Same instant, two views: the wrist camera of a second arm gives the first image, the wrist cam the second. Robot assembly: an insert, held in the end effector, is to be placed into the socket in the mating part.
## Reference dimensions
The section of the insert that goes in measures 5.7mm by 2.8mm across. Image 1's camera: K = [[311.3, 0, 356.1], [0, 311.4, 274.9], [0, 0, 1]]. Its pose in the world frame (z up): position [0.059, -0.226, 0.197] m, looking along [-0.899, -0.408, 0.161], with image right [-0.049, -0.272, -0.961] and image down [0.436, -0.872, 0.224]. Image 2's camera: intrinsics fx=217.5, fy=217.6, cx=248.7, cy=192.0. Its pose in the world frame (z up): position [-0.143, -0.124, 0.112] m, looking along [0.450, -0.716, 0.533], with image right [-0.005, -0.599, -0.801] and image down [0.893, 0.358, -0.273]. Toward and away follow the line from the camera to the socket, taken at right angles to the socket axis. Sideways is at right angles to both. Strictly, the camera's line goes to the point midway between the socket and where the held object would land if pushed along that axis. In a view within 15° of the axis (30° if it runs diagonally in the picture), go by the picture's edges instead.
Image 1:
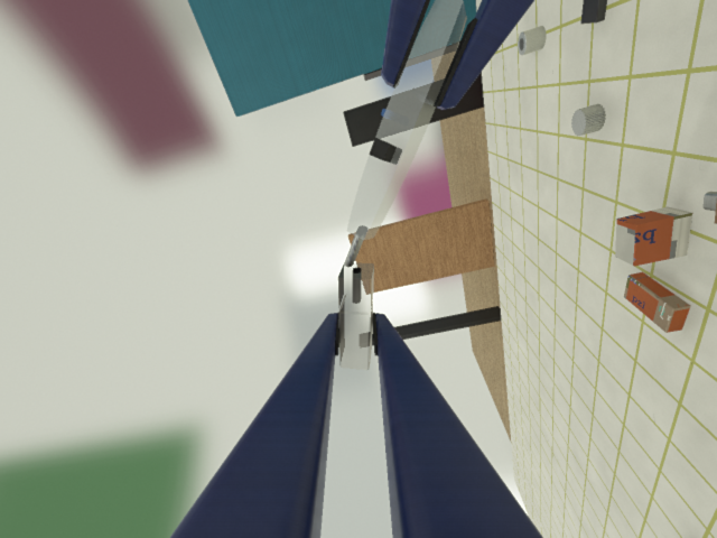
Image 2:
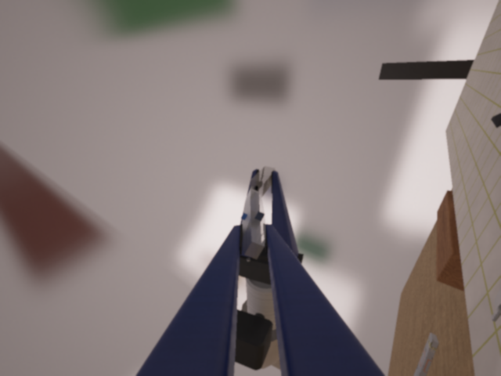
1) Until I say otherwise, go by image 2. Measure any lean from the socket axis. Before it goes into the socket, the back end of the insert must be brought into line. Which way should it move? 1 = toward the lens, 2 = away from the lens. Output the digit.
2
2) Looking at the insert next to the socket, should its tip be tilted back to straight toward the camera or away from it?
Its tip should be tilted back toward the camera.
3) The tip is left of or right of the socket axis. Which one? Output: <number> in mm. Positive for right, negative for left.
-2.9
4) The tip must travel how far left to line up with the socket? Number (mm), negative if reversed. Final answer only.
-2.9
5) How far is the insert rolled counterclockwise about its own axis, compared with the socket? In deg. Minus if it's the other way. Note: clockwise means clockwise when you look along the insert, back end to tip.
-20
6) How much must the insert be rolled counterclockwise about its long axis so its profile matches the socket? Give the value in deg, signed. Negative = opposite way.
20
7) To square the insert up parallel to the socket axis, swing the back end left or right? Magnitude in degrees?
Left, 16°
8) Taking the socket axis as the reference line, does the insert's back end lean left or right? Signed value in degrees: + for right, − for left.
16
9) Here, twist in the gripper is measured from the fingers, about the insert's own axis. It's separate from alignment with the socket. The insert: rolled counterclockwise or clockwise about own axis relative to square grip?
Clockwise
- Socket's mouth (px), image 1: (356, 270)
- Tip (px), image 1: (348, 264)
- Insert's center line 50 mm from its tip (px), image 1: (399, 138)
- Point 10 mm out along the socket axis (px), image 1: (356, 246)
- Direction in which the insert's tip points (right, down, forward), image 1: [-0.36, 0.85, 0.38]
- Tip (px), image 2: (252, 188)
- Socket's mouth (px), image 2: (256, 188)
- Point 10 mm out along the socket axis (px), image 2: (252, 192)
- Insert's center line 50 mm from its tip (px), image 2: (253, 216)
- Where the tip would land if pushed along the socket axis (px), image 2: (252, 187)
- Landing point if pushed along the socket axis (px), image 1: (348, 269)
